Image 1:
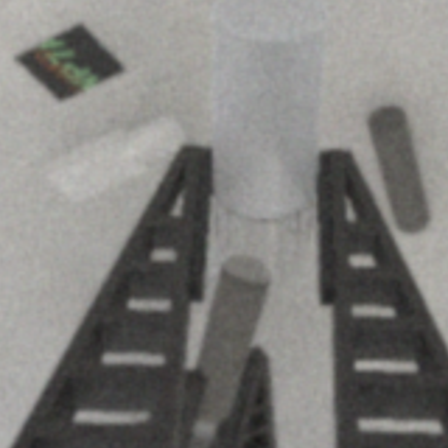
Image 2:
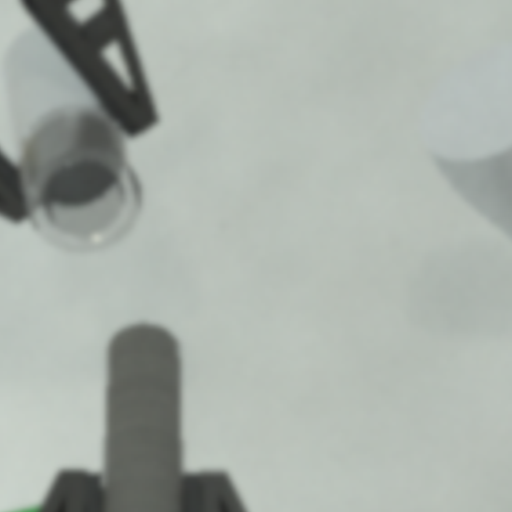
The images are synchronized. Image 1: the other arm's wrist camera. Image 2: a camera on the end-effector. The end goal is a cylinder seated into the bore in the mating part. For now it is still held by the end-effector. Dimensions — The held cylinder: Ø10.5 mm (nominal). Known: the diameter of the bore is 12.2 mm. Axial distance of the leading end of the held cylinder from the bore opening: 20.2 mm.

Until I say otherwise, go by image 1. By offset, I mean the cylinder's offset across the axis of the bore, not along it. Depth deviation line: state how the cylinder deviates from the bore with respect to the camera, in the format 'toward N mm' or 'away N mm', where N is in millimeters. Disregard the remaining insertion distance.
away 14.1 mm
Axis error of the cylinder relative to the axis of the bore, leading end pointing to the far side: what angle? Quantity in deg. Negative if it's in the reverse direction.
1.0
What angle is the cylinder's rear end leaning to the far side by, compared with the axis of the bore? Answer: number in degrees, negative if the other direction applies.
-1.0
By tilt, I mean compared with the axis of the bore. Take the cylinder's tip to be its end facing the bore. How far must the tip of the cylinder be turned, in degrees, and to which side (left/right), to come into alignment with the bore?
11.1 degrees, left
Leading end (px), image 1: (246, 273)
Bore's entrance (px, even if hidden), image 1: (262, 247)
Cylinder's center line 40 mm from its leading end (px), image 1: (210, 399)
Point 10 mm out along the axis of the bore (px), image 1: (261, 287)
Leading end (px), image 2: (143, 351)
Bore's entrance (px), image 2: (85, 202)
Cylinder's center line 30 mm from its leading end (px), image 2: (142, 503)
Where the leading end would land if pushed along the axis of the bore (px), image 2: (122, 277)
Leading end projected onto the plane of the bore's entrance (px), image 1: (247, 195)
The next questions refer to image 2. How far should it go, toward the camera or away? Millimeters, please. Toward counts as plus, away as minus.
+14.3 mm
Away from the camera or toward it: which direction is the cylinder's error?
Away from the camera.
